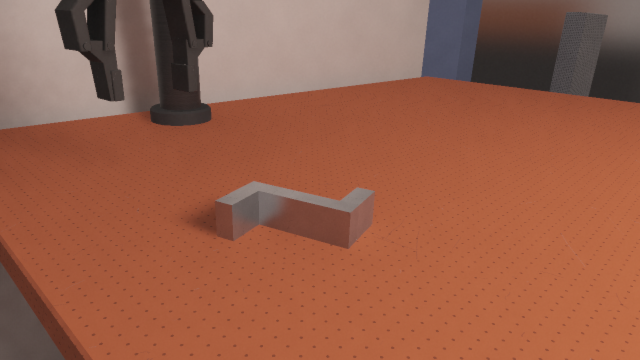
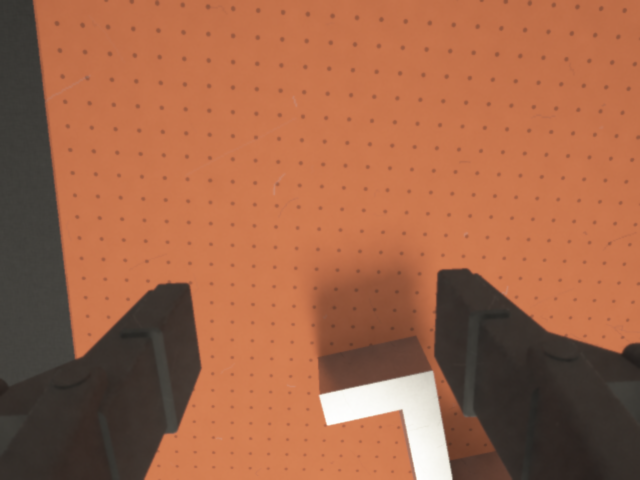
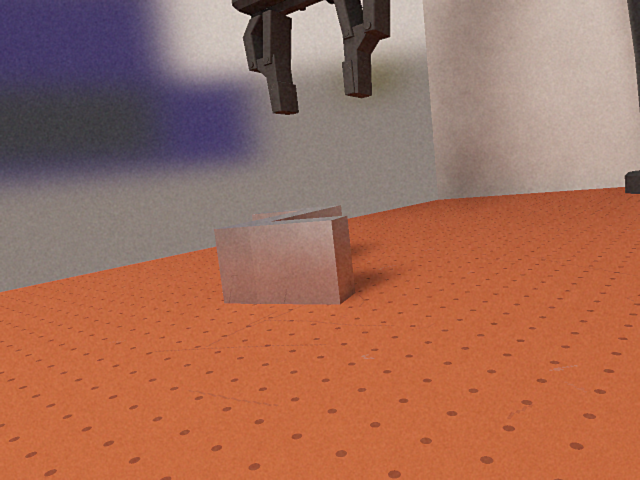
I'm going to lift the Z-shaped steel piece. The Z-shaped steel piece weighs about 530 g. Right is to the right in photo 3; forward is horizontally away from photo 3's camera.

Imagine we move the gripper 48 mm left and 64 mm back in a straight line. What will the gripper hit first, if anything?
Nothing
